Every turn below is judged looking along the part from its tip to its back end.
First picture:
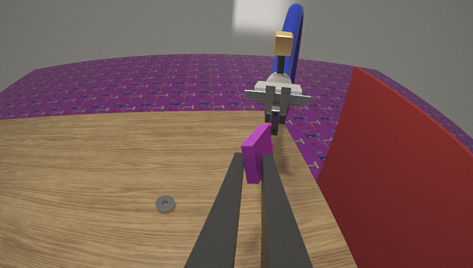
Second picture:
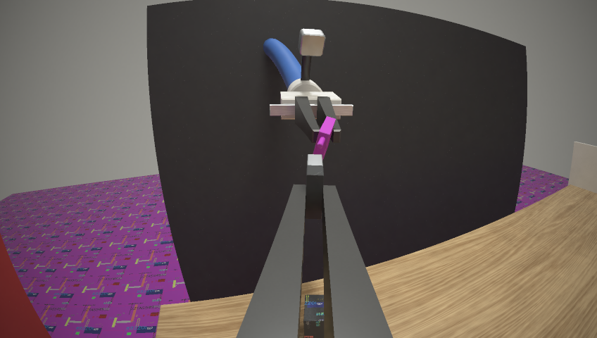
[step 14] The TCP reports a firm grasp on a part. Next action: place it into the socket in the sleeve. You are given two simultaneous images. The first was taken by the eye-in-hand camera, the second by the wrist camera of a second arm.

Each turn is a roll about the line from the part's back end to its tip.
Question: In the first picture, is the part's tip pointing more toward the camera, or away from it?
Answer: away
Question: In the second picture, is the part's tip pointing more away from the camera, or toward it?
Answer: toward
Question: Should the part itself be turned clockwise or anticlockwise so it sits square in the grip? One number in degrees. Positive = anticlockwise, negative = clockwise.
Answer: 12
